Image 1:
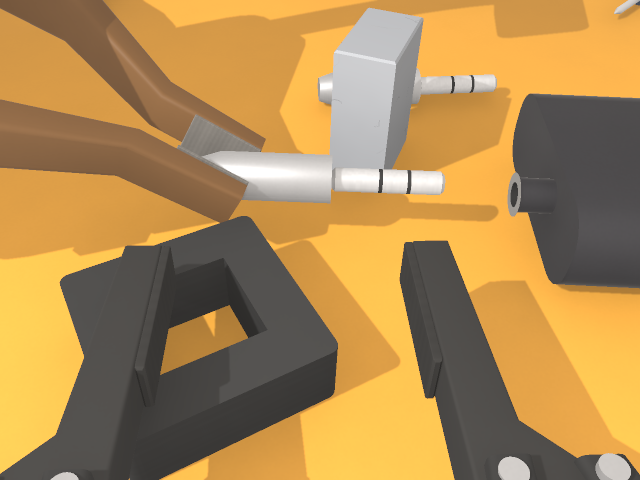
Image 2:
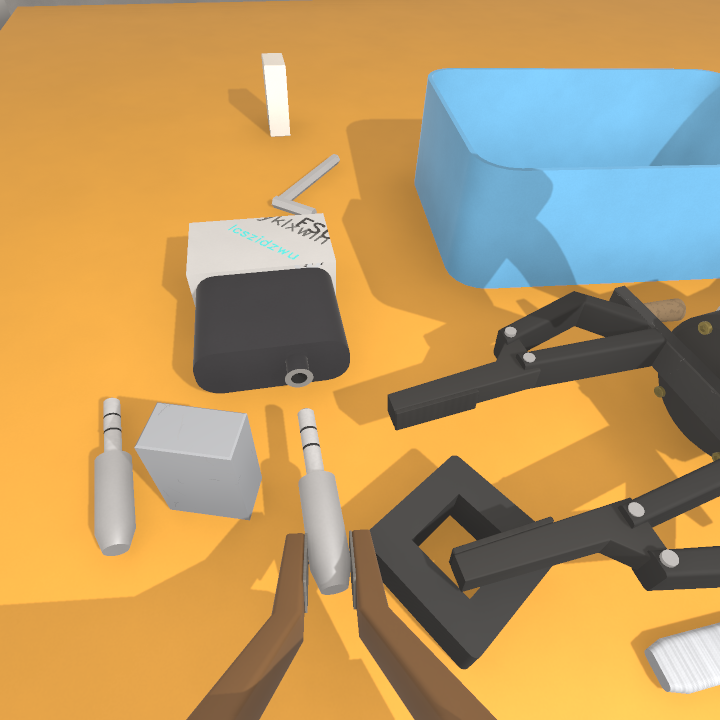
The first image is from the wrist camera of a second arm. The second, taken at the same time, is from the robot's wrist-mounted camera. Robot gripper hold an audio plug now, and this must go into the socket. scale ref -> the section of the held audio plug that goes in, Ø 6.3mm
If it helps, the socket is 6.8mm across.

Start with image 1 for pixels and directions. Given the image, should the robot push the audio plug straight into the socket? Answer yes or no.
No. Shift the audio plug 2.1 mm down in the image and 2.2 mm away from the camera. Then slide it straight in.
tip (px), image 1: [443, 183]
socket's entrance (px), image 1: [514, 194]
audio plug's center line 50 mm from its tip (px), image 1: [256, 176]
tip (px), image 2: [305, 411]
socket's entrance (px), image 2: [299, 378]
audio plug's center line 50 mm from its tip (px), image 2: [326, 536]
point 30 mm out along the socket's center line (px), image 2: [308, 438]
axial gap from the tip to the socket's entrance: 19.6 mm
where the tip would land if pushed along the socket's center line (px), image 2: [299, 373]
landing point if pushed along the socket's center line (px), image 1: [517, 186]
